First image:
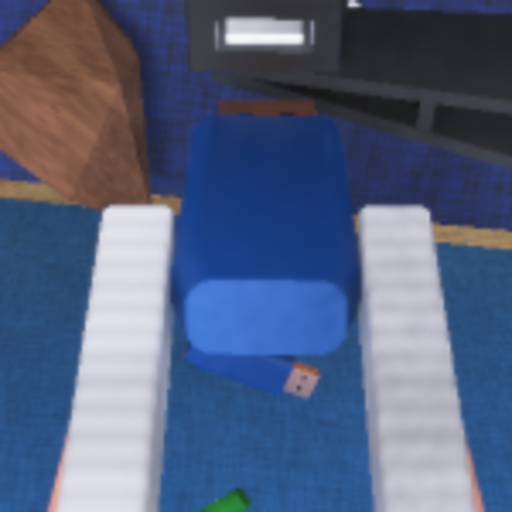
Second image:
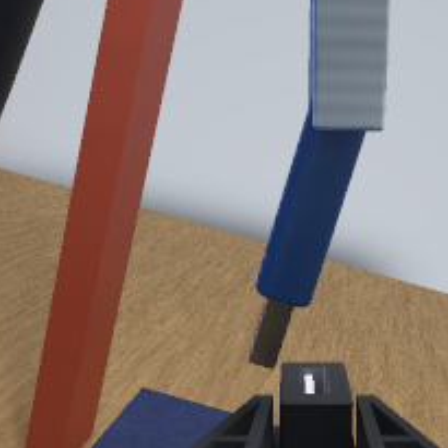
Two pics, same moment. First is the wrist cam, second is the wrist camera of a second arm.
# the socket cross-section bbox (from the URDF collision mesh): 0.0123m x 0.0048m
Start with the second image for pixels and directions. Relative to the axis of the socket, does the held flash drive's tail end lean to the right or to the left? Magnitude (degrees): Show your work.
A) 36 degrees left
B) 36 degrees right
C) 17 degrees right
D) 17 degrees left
Tip at (262, 354)
30 mm back along its center line: (314, 187)
If it were straight, that would be at (260, 179)
The difference has a component of 54.4 px to the right
At about 6.17 px/mm, that's 54.4 / 6.17 = 8.8 mm
Its tail end leans asin(8.8 / 30) = 17° that way, so its tip points to the left
Answer: C
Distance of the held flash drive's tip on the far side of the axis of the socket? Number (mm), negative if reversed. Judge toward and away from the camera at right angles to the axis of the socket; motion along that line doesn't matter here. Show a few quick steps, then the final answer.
The second image: tip at (262, 354), socket at (314, 380)
The first image: tip at (266, 116), socket at (264, 35)
Let g be the gap along the axis, d the offset away from the second image's camera, and s the offset to the right in the second image
s ≈ -8.9 mm
In the second image it looks 4.4 mm out along the axis: 0.93 g + 0.36 d + 0.01 s = 4.4
In the first image it looks 0.5 mm across the axis (right is positive): -1.0 d - 0.02 s = 0.5
Solving: g = 5.0 mm, d = -0.3 mm
Answer: -0.3
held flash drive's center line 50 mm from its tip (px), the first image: (266, 297)
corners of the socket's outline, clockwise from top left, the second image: (300, 368), (326, 367), (330, 393), (301, 393)
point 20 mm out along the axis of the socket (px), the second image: (315, 268)
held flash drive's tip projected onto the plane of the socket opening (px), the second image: (263, 381)
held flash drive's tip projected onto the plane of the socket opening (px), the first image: (266, 94)
